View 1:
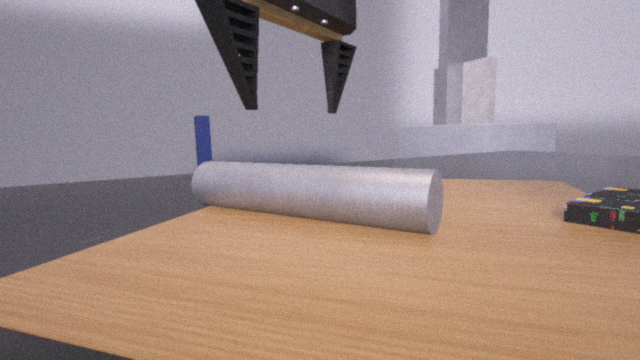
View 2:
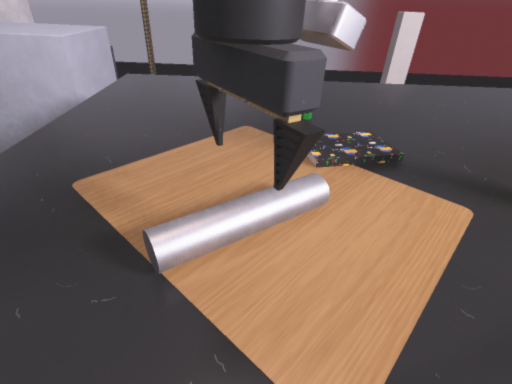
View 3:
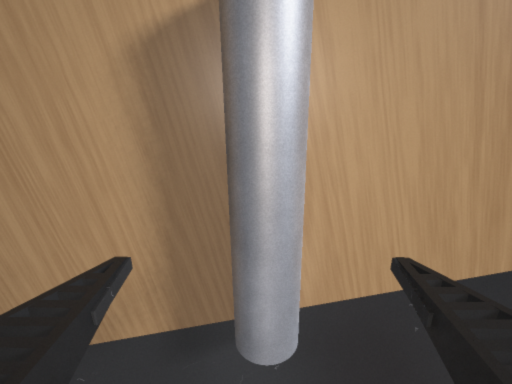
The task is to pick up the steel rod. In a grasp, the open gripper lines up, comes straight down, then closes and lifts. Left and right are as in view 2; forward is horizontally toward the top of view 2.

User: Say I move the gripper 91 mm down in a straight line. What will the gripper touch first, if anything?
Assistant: The table
